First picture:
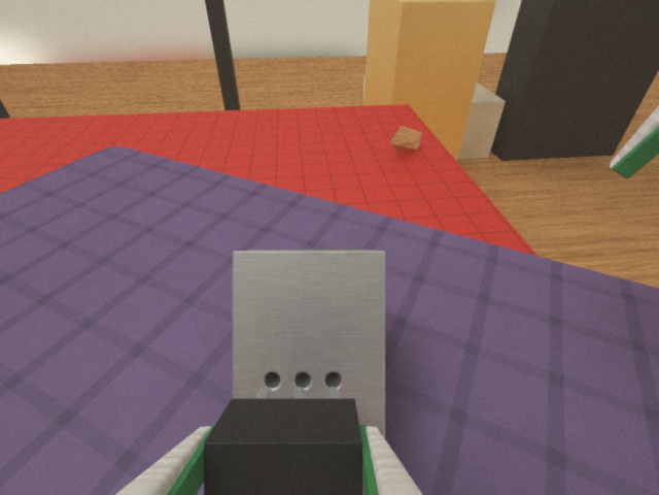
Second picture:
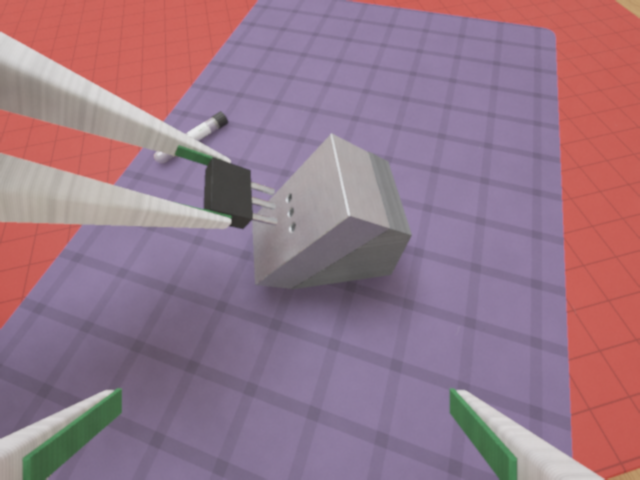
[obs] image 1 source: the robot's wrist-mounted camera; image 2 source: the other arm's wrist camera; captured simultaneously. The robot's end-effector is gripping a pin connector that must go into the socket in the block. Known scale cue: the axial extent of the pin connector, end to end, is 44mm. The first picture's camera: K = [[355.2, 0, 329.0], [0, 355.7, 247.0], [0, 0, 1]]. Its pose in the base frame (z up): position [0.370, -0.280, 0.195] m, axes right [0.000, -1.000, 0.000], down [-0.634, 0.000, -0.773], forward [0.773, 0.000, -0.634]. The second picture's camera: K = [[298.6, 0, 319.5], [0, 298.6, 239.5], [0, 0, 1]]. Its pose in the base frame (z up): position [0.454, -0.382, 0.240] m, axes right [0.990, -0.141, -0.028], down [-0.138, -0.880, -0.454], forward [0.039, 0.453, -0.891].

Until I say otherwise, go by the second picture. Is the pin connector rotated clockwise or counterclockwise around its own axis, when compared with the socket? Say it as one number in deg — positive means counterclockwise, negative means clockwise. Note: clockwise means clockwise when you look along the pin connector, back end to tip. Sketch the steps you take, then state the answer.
Across its tip, its midline runs from [272, 189] to [275, 225]
Matched to the socket, that would run from [272, 189] to [275, 225]
So it's rolled about 0°
=> 0
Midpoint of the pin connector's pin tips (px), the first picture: [298, 393]
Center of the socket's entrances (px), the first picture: [302, 380]
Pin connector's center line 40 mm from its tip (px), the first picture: [284, 461]
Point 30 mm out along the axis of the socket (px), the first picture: [295, 417]
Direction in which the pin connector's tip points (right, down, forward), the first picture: [0.00, 0.00, 1.00]
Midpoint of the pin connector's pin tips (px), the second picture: [274, 206]
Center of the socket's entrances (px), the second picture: [290, 212]
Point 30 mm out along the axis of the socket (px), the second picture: [250, 200]
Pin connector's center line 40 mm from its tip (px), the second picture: [214, 189]
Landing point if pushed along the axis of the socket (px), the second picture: [291, 211]
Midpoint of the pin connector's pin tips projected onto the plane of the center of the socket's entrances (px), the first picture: [301, 379]
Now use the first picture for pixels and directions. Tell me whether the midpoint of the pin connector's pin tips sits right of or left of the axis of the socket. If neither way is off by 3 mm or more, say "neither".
neither
